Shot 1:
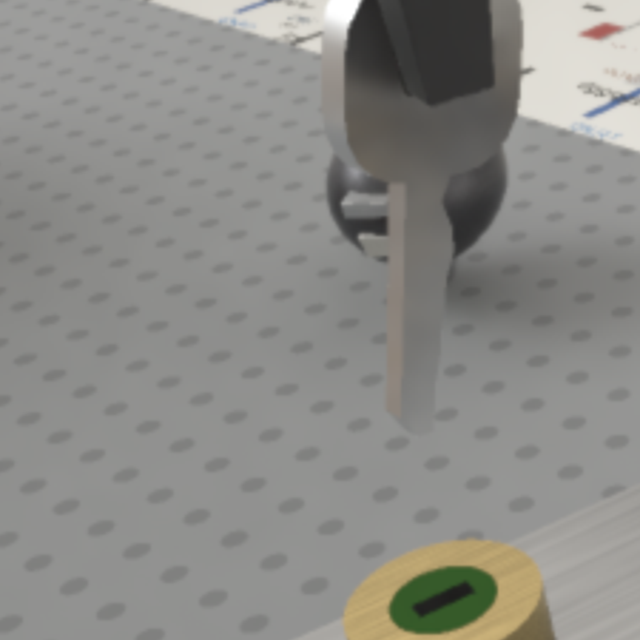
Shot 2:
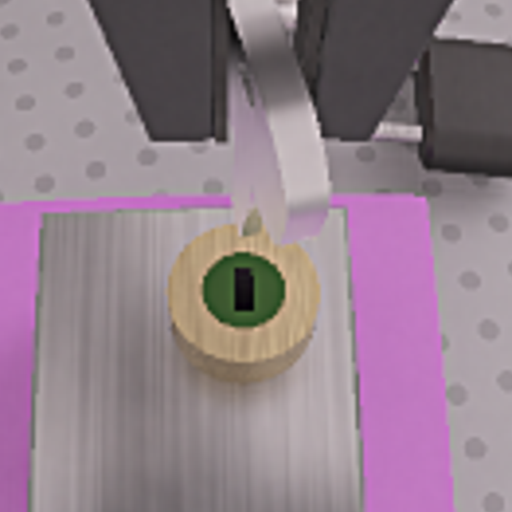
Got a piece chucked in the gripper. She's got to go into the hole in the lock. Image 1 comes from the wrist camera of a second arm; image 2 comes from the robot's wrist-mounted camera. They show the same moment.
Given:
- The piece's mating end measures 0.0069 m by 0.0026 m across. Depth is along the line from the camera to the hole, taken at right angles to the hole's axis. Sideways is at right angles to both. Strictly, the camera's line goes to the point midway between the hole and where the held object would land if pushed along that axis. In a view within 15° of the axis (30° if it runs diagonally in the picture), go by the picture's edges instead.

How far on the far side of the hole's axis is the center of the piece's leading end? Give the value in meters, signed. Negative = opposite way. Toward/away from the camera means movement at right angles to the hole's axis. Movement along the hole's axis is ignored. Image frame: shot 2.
-0.0021
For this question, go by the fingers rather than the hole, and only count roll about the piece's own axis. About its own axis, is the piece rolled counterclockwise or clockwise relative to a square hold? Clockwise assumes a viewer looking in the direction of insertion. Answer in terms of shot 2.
counterclockwise
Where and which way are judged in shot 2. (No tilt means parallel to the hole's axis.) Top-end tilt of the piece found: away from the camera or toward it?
The top end is tilted 14° toward the camera.
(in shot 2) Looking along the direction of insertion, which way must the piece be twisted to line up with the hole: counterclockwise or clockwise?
clockwise
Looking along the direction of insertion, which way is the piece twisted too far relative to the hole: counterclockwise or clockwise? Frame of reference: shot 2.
counterclockwise
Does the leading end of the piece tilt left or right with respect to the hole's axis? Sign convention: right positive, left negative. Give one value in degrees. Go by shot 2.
-1
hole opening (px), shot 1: (443, 599)
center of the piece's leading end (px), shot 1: (418, 430)
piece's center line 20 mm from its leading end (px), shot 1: (421, 264)
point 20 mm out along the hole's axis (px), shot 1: (407, 463)
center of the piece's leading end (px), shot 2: (248, 228)
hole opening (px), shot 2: (243, 290)
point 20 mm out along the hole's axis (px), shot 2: (246, 227)
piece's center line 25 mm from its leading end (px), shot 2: (256, 168)
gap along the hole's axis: 0.0235 m
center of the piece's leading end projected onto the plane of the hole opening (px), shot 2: (244, 302)
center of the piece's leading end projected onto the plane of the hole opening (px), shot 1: (459, 591)
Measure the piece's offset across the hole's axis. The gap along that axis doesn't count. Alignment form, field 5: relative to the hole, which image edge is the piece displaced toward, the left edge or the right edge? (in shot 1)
Right edge
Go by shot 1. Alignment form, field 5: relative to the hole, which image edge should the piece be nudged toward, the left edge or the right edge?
Left edge
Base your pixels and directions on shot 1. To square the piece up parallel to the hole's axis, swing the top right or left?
left
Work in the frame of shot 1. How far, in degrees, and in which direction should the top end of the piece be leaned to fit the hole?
14° to the left
